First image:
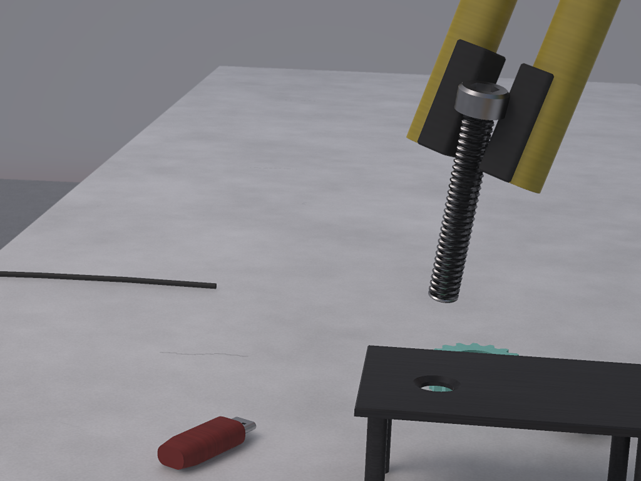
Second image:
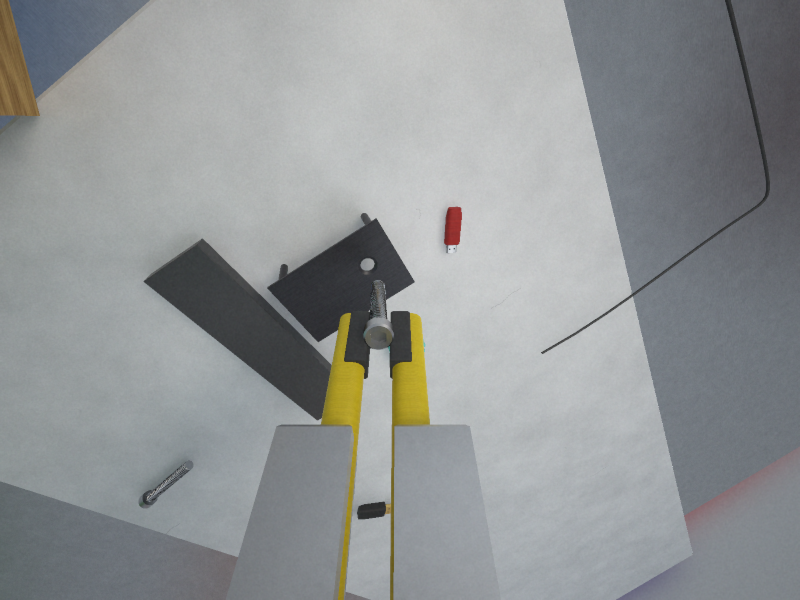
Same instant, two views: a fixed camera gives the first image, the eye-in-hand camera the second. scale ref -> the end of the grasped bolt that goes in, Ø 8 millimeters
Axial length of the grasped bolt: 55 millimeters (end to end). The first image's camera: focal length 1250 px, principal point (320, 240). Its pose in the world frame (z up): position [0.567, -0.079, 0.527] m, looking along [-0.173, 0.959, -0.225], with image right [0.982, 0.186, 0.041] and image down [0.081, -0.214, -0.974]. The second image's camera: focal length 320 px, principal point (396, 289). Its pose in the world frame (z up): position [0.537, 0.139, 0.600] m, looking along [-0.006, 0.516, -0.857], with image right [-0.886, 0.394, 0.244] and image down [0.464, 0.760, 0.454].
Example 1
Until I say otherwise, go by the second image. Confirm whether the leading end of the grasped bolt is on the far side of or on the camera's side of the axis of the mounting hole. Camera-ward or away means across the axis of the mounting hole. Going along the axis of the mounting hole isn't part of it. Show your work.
The second image: tip at (378, 286), mounting hole at (367, 265)
The first image: tip at (442, 296), mounting hole at (437, 383)
Let g be the gap along the axis, d the offset away from the second image's camera, and s the offset to the right in the second image
s ≈ 0.6 mm
In the second image it looks 12.6 mm out along the axis: 0.42 g + 0.91 d = 12.6
In the first image it looks 21.8 mm out along the axis: 0.94 g + 0.32 d + 0.05 s = 21.8
Solving: g = 21.9 mm, d = 3.7 mm
Final answer: Far side
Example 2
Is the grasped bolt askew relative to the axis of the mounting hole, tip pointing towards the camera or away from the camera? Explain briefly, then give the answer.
Tip at (378, 286)
50 mm back along its center line: (378, 331)
If it were straight, that would be at (401, 338)
The difference has a component of 14.0 px towards the camera
At about 1.9 px/mm, that's 14.0 / 1.9 = 7.4 mm
Its rear end leans asin(7.4 / 50) = 9° that way, so its tip points away from the camera
Final answer: Away
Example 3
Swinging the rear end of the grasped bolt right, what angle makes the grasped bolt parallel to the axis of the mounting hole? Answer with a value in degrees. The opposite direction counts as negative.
8
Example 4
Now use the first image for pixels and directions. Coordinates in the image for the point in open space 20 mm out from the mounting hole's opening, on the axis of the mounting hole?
(442, 307)
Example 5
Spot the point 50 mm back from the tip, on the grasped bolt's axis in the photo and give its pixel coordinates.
(480, 108)
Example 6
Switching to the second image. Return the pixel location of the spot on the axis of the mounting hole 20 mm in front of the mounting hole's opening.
(374, 279)
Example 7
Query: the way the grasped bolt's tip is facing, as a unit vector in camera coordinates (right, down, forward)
[-0.06, -0.39, 0.92]
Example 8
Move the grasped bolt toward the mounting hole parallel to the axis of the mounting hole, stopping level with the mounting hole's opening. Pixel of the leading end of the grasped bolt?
(371, 270)
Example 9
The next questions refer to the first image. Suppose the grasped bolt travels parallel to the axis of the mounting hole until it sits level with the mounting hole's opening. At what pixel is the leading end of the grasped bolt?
(437, 378)
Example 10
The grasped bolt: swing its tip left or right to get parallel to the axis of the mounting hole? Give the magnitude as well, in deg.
Right, 7 degrees
